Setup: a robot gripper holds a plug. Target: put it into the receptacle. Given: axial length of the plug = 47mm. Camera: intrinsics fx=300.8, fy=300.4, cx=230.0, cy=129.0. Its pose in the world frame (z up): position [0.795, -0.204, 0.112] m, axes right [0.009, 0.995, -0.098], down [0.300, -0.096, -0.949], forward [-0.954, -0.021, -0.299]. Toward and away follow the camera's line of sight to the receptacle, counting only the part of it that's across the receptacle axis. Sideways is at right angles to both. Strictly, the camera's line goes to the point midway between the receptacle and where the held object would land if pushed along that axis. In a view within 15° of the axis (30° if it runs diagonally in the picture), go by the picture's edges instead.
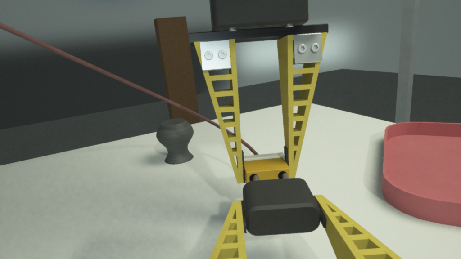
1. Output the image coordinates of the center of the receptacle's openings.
(268, 177)
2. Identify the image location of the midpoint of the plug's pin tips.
(270, 176)
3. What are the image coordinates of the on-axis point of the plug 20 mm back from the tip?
(275, 193)
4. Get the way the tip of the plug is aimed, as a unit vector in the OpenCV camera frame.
[-0.02, -0.33, 0.94]
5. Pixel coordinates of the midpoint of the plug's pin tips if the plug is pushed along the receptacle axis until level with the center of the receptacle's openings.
(270, 176)
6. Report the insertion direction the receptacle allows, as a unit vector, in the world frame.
[-1.00, -0.07, -0.02]
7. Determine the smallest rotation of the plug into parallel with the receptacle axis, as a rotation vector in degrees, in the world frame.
[0, -3, 4]
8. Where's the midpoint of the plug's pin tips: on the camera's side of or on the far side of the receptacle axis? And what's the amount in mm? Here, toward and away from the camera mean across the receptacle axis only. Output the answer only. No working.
0.1 mm to the camera's side
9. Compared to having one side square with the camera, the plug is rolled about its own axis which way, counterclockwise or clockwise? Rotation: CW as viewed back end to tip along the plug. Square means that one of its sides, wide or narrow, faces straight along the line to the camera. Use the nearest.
Clockwise
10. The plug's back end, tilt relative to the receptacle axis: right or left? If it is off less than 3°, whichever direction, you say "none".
Left
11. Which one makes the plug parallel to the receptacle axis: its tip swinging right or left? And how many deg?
4° left
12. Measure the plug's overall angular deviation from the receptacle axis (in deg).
5
